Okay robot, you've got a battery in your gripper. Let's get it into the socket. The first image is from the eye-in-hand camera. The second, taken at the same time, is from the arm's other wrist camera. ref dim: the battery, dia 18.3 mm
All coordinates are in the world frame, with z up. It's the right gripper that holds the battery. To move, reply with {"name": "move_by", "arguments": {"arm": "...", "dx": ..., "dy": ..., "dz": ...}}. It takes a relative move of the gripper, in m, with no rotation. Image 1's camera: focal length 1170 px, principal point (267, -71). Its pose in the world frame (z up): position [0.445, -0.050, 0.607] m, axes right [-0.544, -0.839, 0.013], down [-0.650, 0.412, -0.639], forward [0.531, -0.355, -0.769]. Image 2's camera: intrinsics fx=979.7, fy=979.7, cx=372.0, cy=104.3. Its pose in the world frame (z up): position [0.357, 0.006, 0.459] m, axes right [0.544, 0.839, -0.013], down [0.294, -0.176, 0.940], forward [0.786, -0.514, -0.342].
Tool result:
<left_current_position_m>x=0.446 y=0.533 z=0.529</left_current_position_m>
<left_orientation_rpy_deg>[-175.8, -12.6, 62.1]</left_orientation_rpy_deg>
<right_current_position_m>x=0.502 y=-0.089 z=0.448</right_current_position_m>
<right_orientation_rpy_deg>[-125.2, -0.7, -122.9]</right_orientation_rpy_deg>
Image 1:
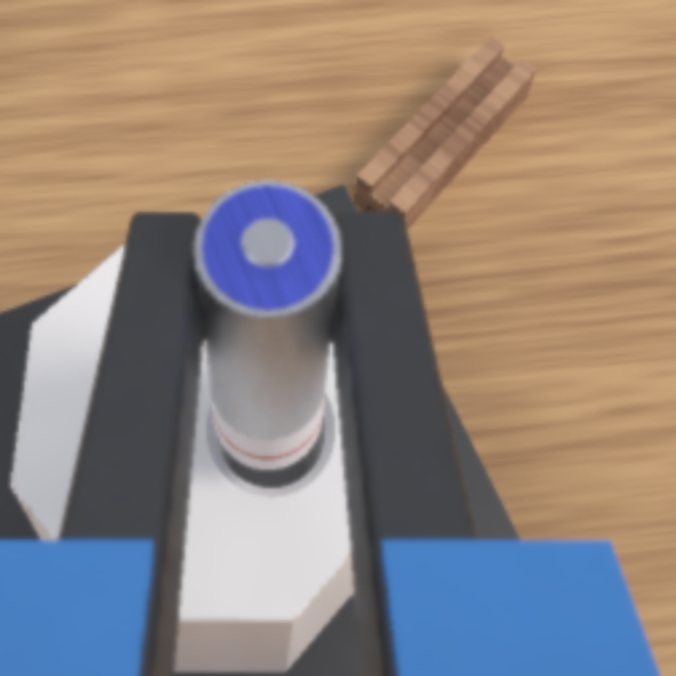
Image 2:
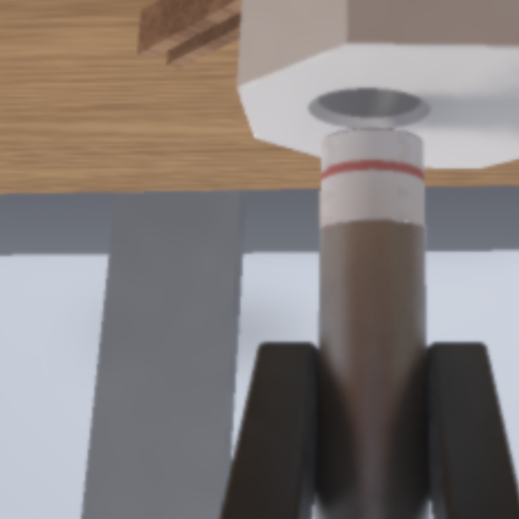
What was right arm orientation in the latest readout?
[-125.2, -0.7, -122.9]
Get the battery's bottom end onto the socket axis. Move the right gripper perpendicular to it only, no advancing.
{"name": "move_by", "arguments": {"arm": "right", "dx": -0.001, "dy": 0.000, "dz": 0.000}}
